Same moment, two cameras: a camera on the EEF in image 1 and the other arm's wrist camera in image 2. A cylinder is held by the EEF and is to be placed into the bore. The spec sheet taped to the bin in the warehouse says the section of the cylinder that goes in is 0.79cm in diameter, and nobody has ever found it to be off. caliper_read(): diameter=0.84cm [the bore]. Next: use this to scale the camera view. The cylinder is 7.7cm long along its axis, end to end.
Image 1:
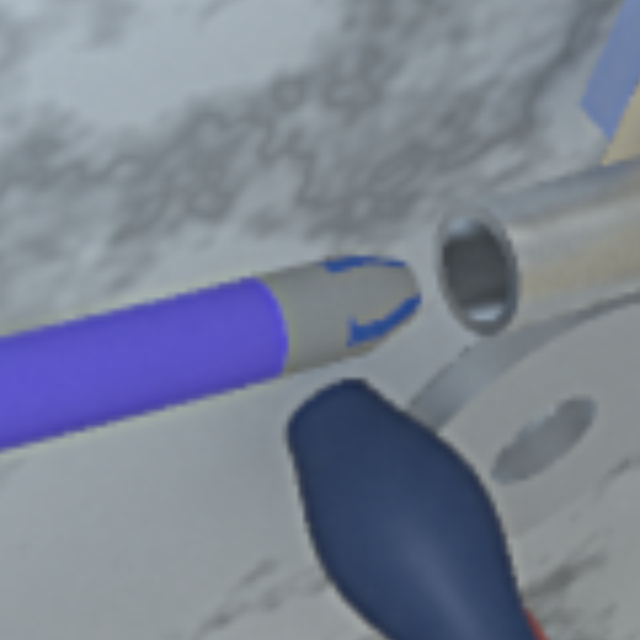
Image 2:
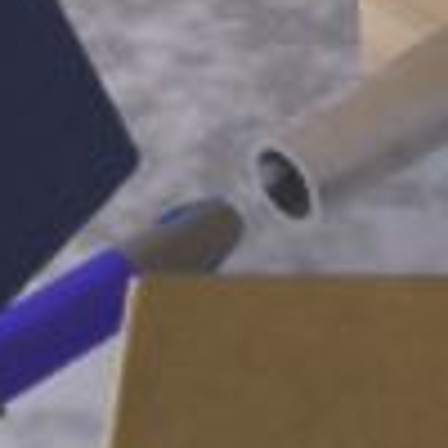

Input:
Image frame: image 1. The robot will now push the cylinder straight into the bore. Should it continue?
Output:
Yes. It's lined up and straight, so slide it straight in.
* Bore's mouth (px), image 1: [475, 269]
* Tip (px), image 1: [401, 290]
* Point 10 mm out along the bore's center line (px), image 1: [377, 296]
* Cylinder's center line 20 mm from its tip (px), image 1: [185, 348]
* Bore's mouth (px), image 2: [284, 185]
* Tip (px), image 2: [228, 219]
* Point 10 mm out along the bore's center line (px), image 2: [211, 230]
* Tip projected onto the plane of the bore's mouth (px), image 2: [284, 184]
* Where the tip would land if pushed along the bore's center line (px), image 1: [476, 270]
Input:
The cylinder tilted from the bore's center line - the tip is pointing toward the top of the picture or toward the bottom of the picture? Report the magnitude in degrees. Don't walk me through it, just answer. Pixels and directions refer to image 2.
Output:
0.1 degrees down
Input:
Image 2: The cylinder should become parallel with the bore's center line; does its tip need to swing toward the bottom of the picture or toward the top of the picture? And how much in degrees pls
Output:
0.1 degrees up
